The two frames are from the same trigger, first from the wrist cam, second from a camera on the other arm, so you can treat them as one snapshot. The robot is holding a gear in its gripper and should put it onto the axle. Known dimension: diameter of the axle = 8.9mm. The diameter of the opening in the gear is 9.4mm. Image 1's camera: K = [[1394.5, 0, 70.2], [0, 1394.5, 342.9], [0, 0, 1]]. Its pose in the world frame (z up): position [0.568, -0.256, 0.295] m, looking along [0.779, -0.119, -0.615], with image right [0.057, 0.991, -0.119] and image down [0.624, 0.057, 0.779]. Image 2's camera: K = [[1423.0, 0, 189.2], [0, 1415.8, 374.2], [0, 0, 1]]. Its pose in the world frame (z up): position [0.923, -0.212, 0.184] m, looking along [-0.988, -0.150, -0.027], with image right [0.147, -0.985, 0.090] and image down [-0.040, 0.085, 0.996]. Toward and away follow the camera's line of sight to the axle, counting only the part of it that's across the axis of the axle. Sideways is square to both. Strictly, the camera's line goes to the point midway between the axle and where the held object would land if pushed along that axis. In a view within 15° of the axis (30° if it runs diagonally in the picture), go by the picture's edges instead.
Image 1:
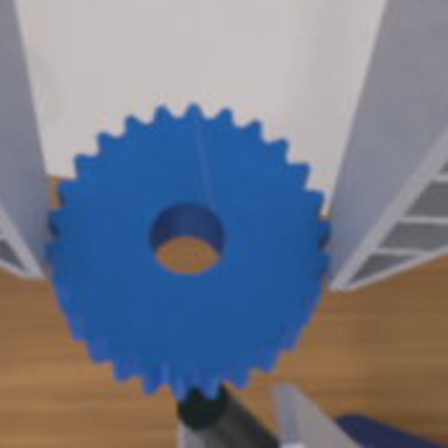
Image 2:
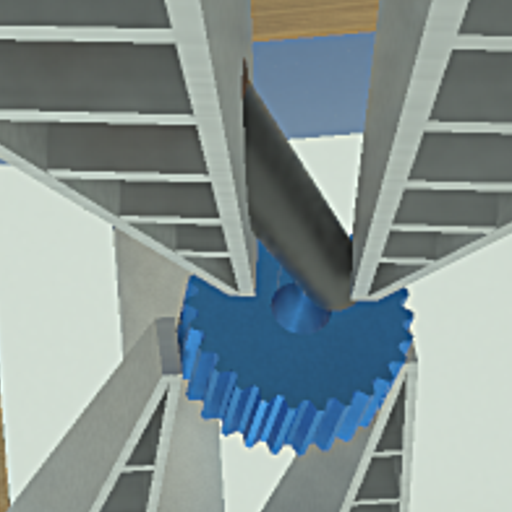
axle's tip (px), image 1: [202, 403]
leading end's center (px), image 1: [185, 270]
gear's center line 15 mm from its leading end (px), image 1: [187, 239]
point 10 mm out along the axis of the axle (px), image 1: [174, 377]
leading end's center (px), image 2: [301, 308]
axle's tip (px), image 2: [335, 278]
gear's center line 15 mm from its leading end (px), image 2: [283, 356]
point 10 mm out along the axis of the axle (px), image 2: [349, 297]
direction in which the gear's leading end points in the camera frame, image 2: [0.13, -0.48, -0.87]
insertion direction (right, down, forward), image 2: [-0.29, -0.20, -0.94]
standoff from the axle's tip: 29.8 mm
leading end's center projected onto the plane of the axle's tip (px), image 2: [252, 253]
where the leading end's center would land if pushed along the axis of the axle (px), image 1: [268, 360]
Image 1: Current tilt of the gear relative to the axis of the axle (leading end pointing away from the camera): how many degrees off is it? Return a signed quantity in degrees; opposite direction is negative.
28
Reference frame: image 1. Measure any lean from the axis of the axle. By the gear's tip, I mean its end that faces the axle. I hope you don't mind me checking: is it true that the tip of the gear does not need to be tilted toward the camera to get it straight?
No
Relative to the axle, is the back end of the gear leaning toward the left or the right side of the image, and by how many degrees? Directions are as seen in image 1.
Toward the right side, 9 degrees
